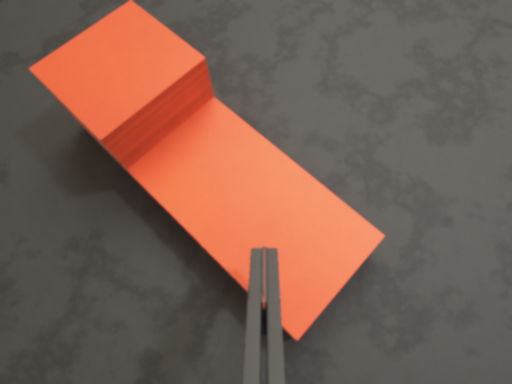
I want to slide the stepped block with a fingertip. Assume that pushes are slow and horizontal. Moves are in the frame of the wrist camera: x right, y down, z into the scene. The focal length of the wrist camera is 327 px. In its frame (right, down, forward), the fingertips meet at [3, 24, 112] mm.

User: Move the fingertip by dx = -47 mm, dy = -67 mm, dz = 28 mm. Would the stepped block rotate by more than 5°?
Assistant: No

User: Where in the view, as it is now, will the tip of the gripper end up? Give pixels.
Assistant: [153, 89]

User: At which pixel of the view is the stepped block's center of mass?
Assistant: [186, 145]
